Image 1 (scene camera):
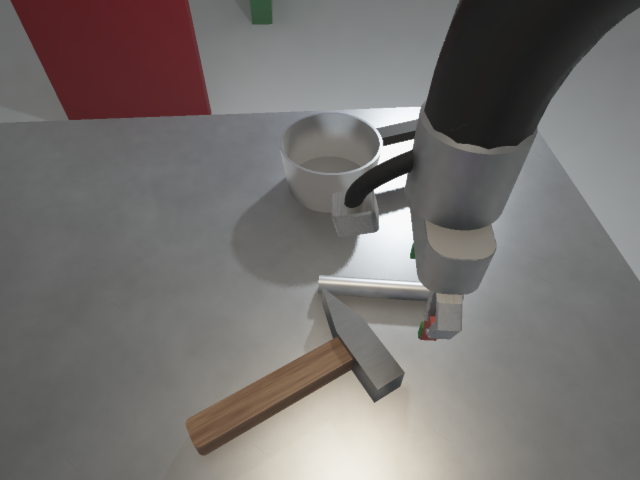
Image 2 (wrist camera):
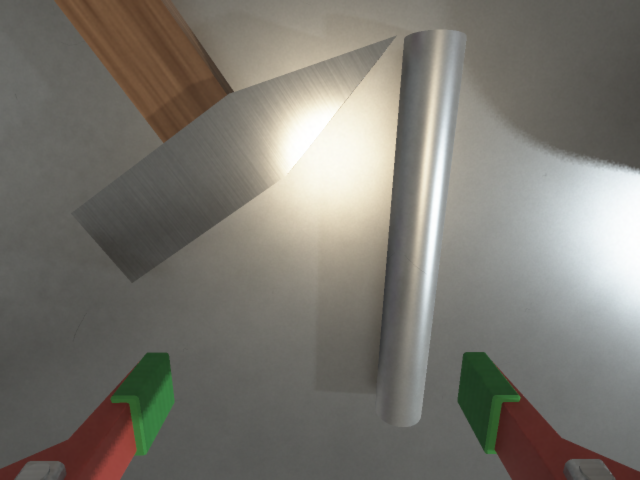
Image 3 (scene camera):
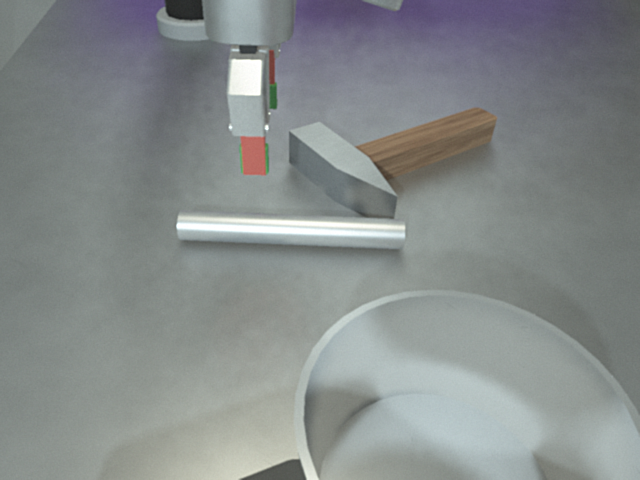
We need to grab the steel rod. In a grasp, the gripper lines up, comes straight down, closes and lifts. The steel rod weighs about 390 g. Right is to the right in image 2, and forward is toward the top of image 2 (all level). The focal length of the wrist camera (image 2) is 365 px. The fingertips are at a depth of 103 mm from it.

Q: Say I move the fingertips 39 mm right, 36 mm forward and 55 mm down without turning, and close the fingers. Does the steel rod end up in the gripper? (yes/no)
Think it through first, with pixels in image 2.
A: Open fingertips: (311, 213) and (512, 214)
Their height above the table: 5 mm
Way in: clear.
The fingers overlap it by 16 mm from their tips.
Width at the pads: 20 mm
Once gripped, the pads press on it head-on.
Weight: about 390 g
Center of mass: (413, 249), 13 mm horizontally from the middle of where it's gripped
The pads can hold that.
Answer: yes

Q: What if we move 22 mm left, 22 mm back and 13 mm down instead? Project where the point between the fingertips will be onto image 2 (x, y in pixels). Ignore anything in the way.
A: (250, 410)

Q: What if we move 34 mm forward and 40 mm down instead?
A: (316, 226)

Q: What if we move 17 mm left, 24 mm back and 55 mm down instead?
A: (279, 346)

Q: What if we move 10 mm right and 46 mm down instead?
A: (341, 306)

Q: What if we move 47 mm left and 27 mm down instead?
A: (182, 330)

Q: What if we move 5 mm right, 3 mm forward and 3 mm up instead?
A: (333, 376)

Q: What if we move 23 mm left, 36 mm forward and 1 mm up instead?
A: (223, 258)

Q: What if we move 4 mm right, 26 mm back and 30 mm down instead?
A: (328, 385)
